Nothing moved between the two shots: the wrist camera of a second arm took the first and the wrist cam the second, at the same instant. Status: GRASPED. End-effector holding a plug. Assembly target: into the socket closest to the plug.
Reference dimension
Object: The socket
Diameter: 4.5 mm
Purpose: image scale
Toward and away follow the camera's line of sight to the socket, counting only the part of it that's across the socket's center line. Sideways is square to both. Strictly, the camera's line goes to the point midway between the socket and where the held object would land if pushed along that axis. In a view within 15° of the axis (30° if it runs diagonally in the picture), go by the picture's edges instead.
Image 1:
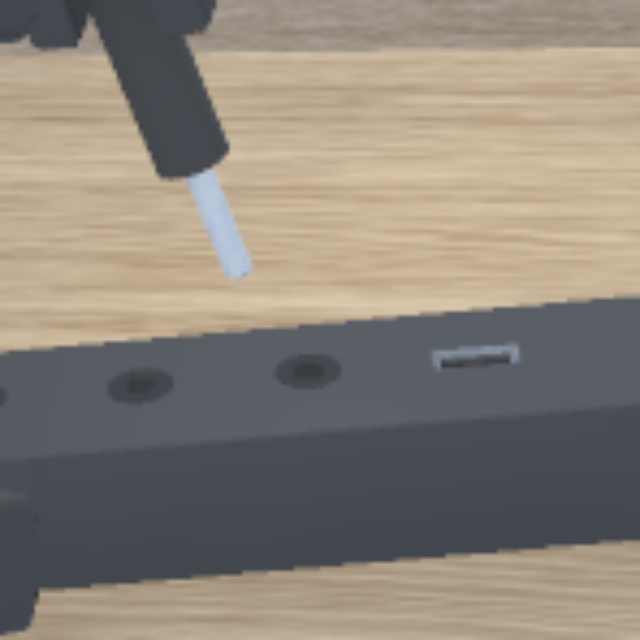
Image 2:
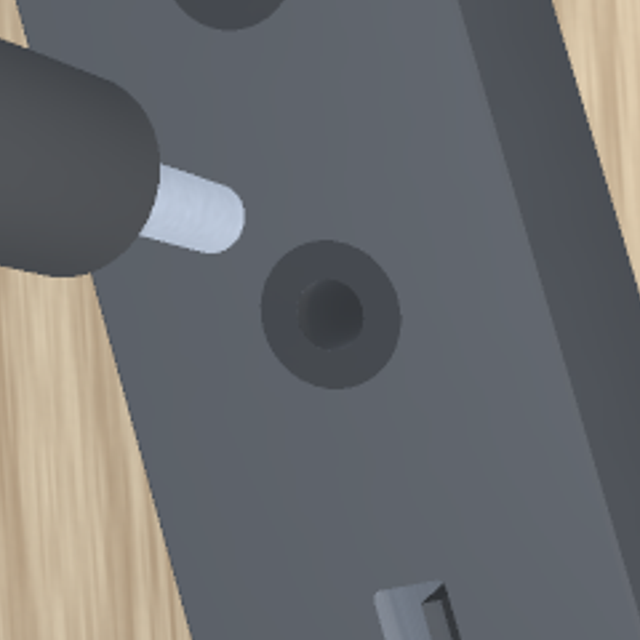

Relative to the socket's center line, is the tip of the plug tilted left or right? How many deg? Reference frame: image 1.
right, 15 degrees

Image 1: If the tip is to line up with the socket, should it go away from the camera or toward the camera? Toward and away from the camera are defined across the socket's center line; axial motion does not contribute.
toward

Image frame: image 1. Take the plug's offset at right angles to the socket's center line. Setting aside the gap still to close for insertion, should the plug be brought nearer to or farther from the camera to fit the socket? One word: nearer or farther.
nearer

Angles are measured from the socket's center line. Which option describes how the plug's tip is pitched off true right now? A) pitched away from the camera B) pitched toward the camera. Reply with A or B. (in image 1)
B

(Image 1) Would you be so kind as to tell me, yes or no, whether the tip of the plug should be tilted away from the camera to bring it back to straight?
Yes
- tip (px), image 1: [240, 274]
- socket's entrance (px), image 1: [308, 371]
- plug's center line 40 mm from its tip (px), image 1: [133, 15]
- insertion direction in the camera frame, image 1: [0.09, 0.92, 0.38]
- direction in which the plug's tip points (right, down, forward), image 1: [0.35, 0.88, 0.33]
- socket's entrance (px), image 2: [330, 314]
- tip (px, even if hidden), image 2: [217, 219]
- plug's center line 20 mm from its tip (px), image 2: [49, 169]
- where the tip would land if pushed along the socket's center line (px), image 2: [312, 185]
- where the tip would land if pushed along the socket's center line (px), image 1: [250, 371]
